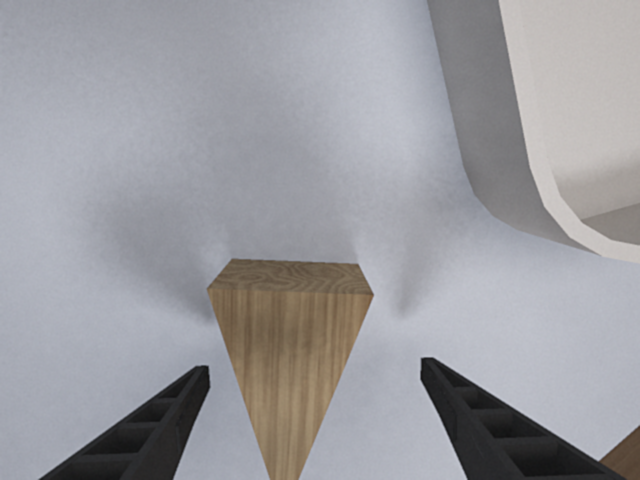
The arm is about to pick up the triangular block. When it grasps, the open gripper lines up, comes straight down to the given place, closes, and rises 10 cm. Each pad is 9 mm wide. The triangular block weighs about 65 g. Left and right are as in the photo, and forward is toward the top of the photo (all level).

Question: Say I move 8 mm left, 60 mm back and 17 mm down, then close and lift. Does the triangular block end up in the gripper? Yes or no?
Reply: No

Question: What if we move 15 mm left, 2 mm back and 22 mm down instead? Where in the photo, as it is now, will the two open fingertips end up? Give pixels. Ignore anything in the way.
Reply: (187, 354) and (371, 348)

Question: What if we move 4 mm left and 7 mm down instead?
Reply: (204, 367) and (405, 359)
